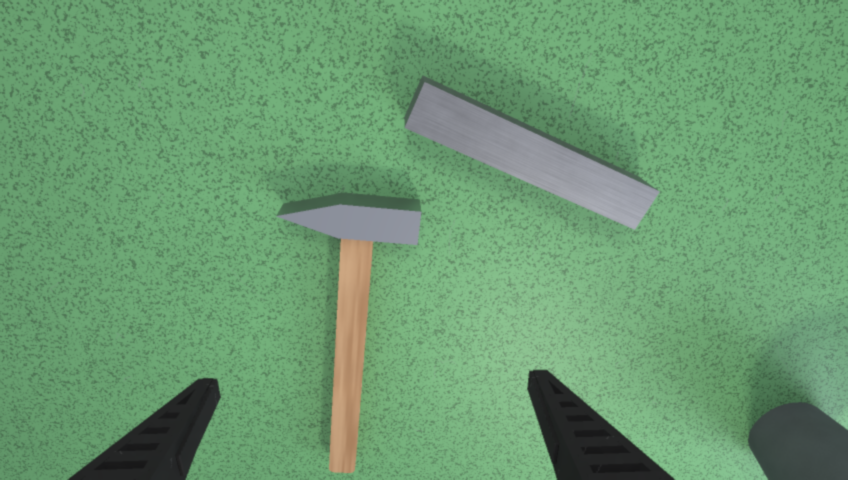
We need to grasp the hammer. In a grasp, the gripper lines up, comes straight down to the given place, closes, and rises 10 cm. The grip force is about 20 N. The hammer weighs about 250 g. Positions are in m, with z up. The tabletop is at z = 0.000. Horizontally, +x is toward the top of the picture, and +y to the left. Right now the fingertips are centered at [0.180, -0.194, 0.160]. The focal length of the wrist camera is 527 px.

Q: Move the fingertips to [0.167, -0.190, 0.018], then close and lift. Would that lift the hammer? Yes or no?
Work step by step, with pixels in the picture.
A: Open fingertips: [292, 242] and [466, 239]
Their height above the table: 0.018 m
Way in: clear.
The fingers overlap it by 0.002 m from their tips.
They meet a corner or a slope.
That's too steep for friction to hold.
Answer: No
